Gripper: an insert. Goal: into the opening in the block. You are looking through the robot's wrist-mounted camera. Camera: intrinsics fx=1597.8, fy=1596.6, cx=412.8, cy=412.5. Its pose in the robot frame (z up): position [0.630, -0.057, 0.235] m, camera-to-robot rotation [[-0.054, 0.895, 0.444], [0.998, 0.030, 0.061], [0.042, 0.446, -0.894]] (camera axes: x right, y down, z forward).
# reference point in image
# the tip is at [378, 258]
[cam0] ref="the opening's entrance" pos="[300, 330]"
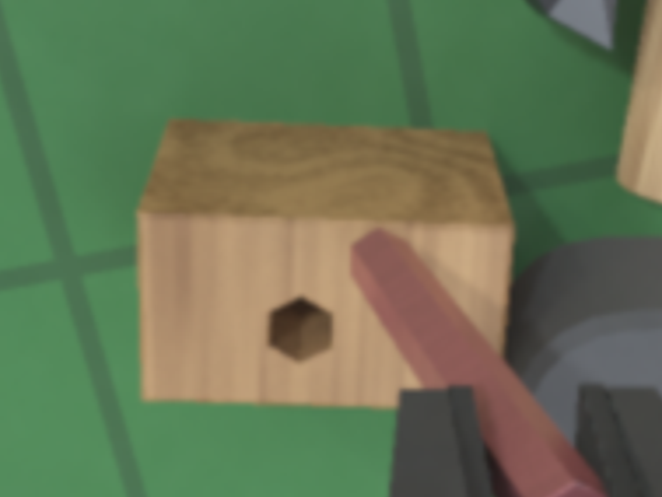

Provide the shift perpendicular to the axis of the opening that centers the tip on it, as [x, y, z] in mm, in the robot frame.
[12.4, -9.6, 0.0]

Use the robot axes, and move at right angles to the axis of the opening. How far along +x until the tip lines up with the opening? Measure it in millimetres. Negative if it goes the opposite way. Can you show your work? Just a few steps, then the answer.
Move right ≈ -10.0 mm, along [-0.03, 1.00, 0.00]
Move farther from the camera ≈ 12.0 mm, along [1.00, 0.03, 0.00]
x: -10.0 × -0.03 + 12.0 × 1.0 = 12.3 mm
So: 12.3

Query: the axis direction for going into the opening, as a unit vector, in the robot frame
[0.00, 0.00, -1.00]

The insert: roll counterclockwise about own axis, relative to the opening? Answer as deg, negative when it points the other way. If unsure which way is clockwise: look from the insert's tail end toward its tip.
3

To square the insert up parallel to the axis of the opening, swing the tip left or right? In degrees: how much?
Right, 10°

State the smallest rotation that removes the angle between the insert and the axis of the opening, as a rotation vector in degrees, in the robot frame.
[10, 5, 0]

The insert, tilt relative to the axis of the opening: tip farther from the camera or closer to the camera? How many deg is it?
Farther, 4°

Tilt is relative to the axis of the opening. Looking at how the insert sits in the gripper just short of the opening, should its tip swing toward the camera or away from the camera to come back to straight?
Its tip should swing 4° toward the camera.

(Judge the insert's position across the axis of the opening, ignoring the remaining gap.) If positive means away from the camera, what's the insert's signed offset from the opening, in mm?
-12.0 mm

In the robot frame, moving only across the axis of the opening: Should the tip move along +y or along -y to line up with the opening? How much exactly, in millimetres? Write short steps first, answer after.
Move right ≈ -10.0 mm, along [-0.03, 1.00, 0.00]
Move farther from the camera ≈ 12.0 mm, along [1.00, 0.03, 0.00]
y: -10.0 × 1.0 + 12.0 × 0.03 = -9.6 mm
So: -y, 9.6 mm
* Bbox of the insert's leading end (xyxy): [350, 228, 406, 288]
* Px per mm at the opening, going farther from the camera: 7.0
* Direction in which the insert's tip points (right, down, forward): [-0.22, -0.37, 0.90]
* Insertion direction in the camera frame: [-0.04, -0.45, 0.89]
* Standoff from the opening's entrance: 5.0 mm
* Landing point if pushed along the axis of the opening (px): [377, 244]
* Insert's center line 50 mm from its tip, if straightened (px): [390, 443]
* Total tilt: 11°
